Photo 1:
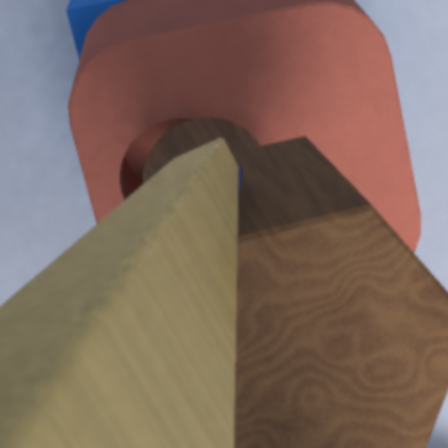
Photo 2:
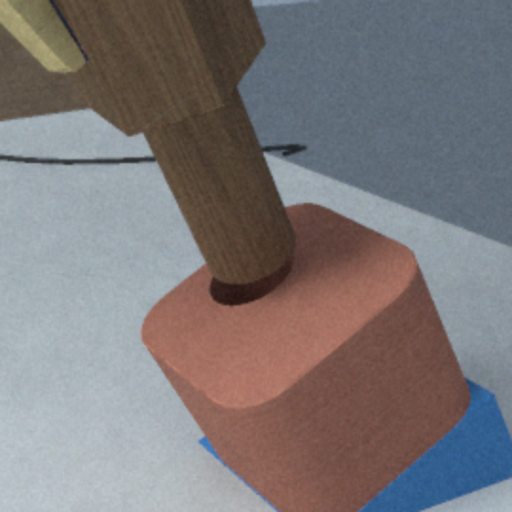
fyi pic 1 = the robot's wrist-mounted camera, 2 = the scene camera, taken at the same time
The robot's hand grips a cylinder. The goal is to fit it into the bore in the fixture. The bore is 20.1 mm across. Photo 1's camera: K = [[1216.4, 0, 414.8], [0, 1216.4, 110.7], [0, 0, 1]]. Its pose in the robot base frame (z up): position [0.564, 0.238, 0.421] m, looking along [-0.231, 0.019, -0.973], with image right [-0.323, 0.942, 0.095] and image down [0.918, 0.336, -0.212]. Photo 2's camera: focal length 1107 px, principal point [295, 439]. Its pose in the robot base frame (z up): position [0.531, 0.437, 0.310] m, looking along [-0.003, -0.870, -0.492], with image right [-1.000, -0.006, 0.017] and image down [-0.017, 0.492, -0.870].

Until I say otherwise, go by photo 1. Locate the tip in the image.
[206, 178]
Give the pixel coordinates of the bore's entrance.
[182, 177]
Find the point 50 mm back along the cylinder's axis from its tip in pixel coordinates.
[266, 287]
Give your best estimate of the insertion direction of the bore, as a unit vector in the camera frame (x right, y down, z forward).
[-0.20, -0.26, 0.94]
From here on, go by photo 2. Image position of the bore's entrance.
[251, 273]
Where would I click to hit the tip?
[251, 250]
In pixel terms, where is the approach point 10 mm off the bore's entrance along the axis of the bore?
[231, 238]
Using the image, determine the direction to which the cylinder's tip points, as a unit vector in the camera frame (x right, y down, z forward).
[0.29, 0.61, 0.73]
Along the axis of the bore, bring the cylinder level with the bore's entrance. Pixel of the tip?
[264, 275]
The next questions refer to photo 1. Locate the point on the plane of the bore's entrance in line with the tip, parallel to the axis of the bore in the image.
[204, 164]
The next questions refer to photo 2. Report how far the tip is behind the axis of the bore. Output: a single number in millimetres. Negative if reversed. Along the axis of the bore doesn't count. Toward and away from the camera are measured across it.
-3.3
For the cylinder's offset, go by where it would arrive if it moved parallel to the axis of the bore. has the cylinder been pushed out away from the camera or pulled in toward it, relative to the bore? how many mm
pulled in toward the camera, 3.3 mm
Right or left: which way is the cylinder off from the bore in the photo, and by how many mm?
Right, 2.4 mm
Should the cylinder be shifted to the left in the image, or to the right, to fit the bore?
It should be shifted to the left.
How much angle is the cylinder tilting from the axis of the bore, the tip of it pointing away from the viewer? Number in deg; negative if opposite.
6
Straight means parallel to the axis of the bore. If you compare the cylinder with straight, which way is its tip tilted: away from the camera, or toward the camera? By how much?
Away from the camera, 6 degrees
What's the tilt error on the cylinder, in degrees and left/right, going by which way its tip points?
4° left
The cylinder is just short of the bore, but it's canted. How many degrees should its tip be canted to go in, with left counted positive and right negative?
-4°
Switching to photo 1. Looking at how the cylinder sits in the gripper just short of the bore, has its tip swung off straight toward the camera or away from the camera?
Its tip has swung 3° away from the camera.
